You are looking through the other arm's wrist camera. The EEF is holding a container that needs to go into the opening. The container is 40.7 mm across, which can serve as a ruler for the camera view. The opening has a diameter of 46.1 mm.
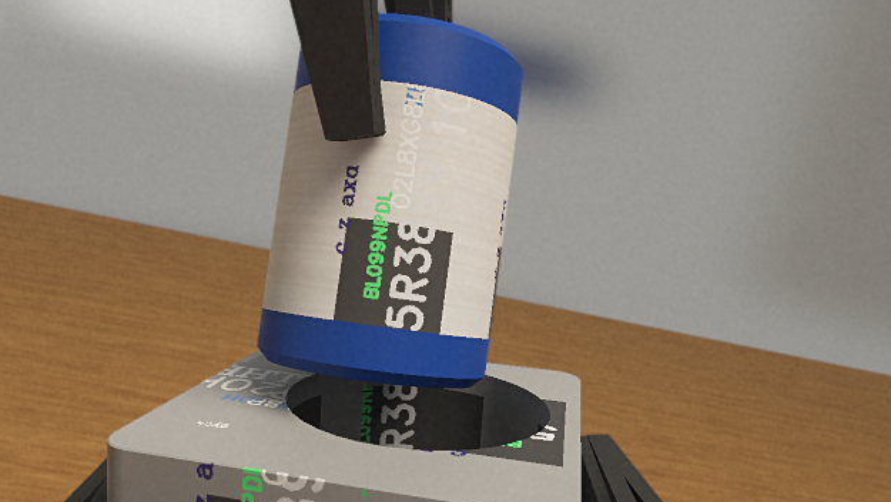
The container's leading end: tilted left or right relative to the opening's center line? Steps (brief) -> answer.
Leading end at (369, 371)
50 mm back along its center line: (407, 97)
If it were straight, that would be at (385, 85)
The difference has a component of 21.4 px right
At about 5.68 px/mm, that's 21.4 / 5.68 = 3.8 mm
Its back end leans asin(3.8 / 50) = 4° that way, so its leading end points left
=> Left
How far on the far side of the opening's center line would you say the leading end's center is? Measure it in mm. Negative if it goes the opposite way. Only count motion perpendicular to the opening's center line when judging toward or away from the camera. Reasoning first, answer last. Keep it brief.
Leading end at (369, 371), opening at (417, 399)
Gap along the axis ≈ 4.0 mm
Pushed straight in, it lands at (368, 392)
Its miss has a component of 4.5 px away from the camera
Scale that way ≈ 1.76 px/mm
Offset = 4.5 / 1.76 = 2.6 mm
=> +2.6
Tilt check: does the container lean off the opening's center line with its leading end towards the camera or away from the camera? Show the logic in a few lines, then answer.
If it were straight, the container would be seen about 74° from end-on
It's seen about 85° from end-on
Its back end leans 85 - 74 = 11° away from the camera, so its leading end points towards the camera
=> Towards
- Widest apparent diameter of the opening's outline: 264 px
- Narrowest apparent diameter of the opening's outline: 85 px
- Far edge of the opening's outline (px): (416, 364)
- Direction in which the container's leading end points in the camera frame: [-0.13, 0.99, -0.06]
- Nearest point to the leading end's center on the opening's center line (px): (419, 378)
